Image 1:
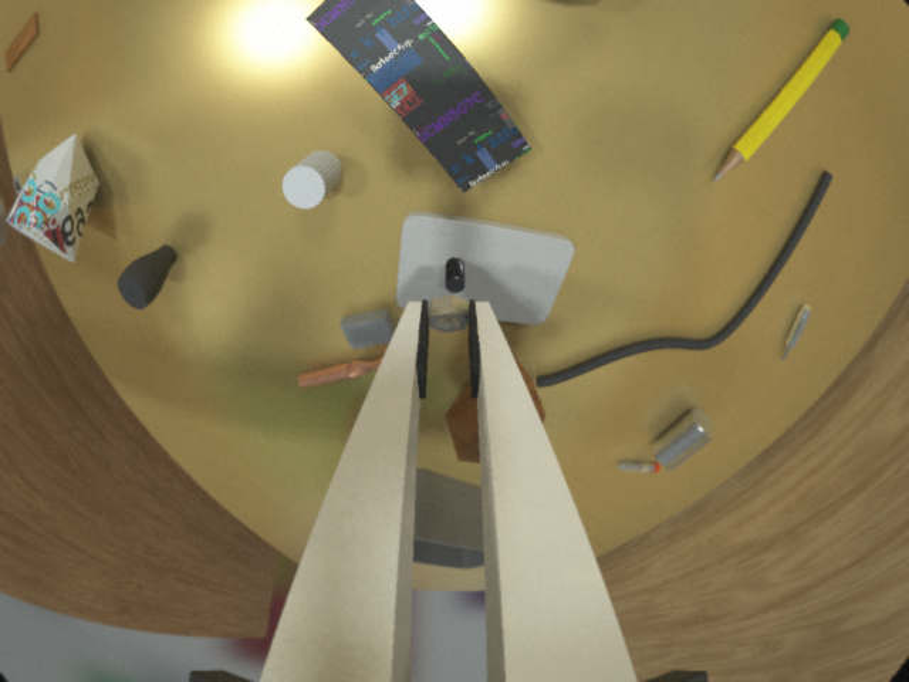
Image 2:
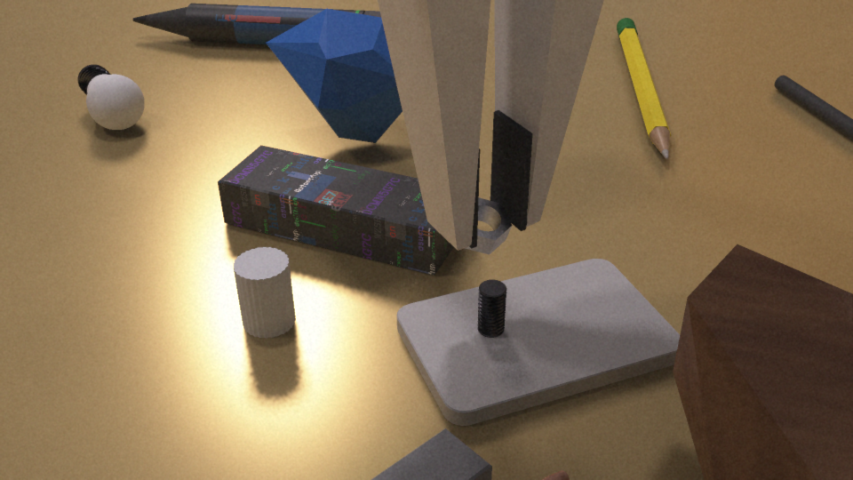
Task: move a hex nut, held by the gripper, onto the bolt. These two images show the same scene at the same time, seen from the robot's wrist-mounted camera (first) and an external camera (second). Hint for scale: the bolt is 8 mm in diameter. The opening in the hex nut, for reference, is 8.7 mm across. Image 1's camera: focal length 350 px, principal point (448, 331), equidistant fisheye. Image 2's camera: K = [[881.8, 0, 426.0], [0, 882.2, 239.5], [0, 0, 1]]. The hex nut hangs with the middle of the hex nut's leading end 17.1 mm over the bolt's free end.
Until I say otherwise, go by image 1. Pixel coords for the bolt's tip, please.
(455, 285)
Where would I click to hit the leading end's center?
(448, 305)
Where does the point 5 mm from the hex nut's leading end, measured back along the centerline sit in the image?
(448, 318)
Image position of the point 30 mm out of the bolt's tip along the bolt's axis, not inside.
(456, 339)
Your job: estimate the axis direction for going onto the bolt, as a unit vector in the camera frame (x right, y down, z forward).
[0.00, -0.68, 0.74]
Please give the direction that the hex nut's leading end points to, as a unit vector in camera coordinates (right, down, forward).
[-0.01, -0.90, 0.44]
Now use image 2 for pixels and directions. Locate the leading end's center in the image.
(479, 233)
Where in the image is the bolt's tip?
(492, 287)
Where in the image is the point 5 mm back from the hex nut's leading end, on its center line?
(483, 222)
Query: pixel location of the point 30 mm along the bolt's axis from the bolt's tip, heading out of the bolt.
(496, 196)
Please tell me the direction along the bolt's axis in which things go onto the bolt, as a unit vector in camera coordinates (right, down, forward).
[0.01, 0.82, 0.57]
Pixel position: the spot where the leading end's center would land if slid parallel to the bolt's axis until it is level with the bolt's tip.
(477, 283)
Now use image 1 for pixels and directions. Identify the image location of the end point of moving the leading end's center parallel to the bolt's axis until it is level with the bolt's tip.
(448, 277)
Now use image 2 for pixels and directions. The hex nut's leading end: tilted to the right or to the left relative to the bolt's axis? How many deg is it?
12° left
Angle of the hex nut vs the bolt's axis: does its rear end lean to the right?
Yes
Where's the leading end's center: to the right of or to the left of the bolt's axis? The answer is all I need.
Left
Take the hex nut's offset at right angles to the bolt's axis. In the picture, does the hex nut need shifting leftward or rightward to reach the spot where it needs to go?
It needs shifting rightward.
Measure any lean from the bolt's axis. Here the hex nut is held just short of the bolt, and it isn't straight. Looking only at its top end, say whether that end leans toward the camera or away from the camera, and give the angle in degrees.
Toward the camera, 18°
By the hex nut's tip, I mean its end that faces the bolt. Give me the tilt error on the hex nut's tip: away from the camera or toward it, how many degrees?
Away from the camera, 18°
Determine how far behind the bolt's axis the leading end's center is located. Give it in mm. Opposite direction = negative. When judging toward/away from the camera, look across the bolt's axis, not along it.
1.4
